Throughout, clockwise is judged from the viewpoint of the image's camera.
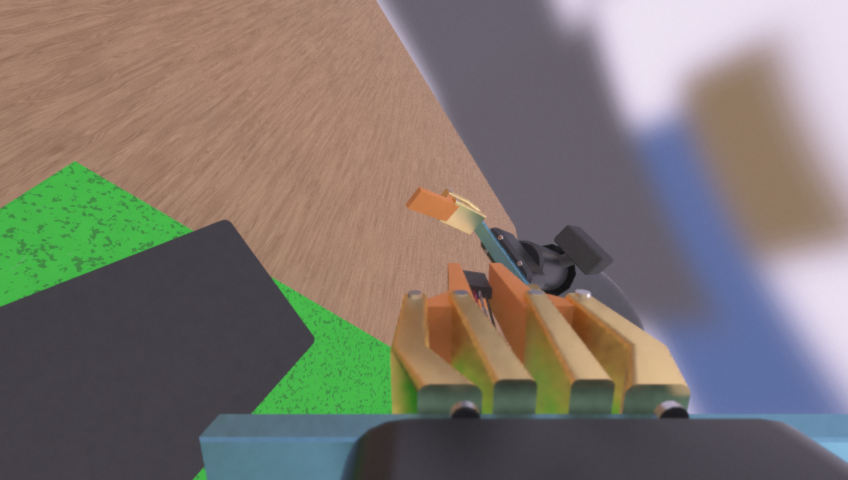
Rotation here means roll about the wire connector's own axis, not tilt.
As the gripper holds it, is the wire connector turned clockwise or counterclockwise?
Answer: clockwise
